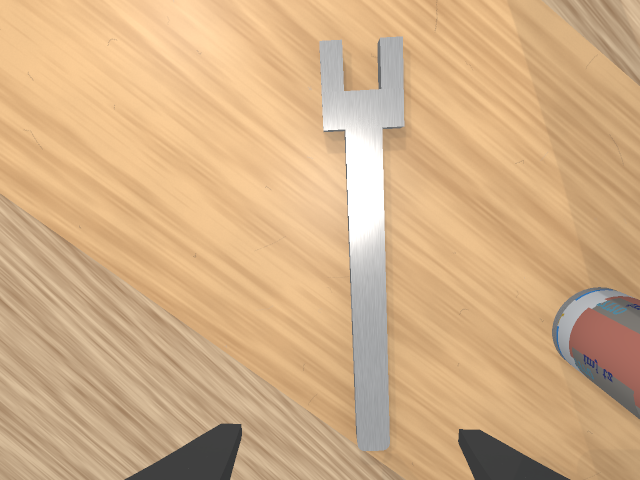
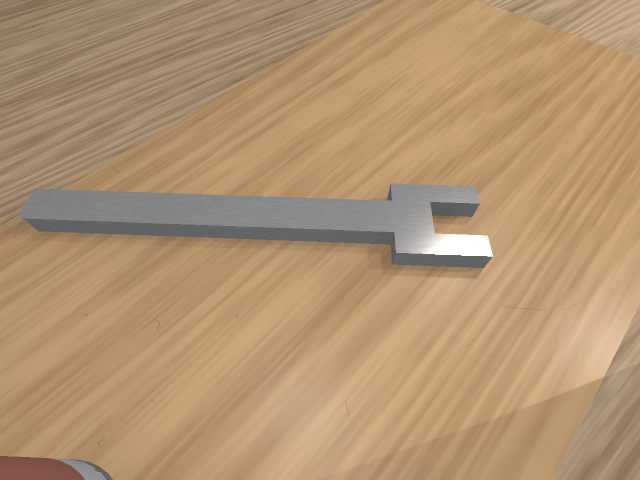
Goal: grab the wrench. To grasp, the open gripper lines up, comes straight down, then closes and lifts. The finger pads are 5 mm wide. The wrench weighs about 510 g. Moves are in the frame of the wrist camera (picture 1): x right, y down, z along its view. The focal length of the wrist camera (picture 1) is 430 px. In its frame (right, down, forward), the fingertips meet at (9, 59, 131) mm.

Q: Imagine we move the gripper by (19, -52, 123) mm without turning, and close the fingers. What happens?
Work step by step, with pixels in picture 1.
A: Open fingertips: (312, 250) and (424, 253)
Their height above the table: 4 mm
Way in: clear.
The fingers overlap it by 8 mm from their tips.
Width at the pads: 20 mm
Once gripped, the pads press on it head-on.
Weight: about 510 g
Center of mass: (366, 240), 8 mm horizontally from the middle of where it's gripped
The pads can hold that.
Answer: It's held firmly, and lifts cleanly.
